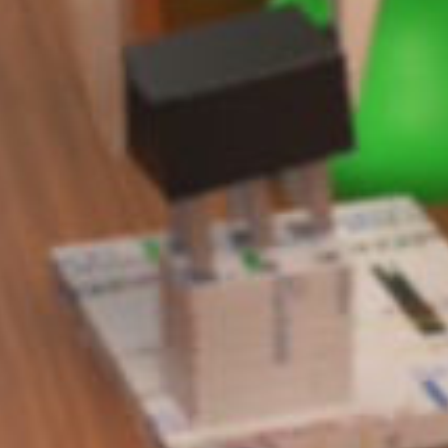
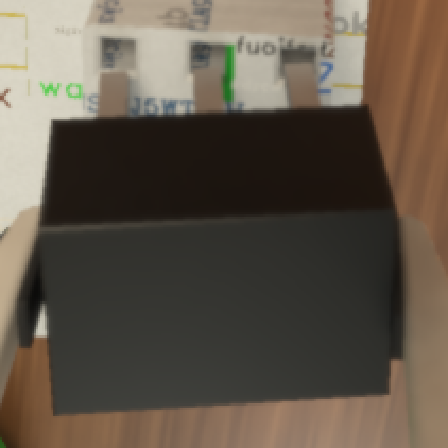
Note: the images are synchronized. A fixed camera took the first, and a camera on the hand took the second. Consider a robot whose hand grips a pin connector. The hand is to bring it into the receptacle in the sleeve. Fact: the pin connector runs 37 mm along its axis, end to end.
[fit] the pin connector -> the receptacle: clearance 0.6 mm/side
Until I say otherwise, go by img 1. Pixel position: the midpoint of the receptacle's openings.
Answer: [254, 250]
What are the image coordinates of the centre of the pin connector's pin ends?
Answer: [251, 232]
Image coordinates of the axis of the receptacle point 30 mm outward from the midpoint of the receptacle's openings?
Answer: [252, 103]
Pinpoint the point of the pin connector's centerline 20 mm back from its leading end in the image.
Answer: [237, 136]
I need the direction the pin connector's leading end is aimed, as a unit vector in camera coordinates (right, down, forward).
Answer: [0.07, 0.78, 0.62]
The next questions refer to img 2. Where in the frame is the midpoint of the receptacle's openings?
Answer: [206, 100]
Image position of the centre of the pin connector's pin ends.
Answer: [207, 118]
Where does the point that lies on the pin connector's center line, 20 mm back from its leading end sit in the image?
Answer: [214, 213]
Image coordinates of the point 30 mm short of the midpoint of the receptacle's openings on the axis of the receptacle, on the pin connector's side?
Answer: [183, 246]
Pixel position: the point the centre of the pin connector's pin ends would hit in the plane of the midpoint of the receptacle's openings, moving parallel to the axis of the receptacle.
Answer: [210, 101]
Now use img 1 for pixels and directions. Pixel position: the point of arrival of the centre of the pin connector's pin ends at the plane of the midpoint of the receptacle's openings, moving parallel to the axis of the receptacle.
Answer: [251, 251]
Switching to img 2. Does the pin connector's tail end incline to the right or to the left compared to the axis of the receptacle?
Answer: Right
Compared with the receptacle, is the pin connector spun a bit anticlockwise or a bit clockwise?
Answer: anticlockwise
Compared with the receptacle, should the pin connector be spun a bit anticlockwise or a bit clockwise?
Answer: clockwise
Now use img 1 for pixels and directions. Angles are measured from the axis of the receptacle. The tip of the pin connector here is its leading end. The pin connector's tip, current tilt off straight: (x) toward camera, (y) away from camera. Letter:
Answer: y
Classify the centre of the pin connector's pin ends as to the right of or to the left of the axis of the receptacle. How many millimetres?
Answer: Left, 0.6 mm
